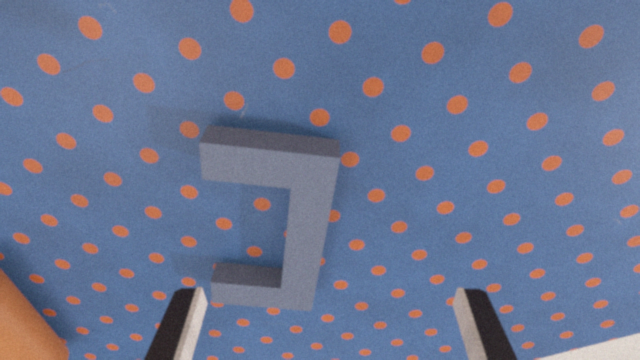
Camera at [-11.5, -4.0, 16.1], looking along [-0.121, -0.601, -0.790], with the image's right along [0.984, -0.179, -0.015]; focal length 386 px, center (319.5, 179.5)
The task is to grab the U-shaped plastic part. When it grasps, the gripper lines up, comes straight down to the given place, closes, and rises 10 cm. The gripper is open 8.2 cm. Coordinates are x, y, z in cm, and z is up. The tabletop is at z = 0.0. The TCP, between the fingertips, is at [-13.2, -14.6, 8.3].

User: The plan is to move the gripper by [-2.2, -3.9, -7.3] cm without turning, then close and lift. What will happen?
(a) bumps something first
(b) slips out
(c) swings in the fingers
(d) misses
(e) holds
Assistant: e
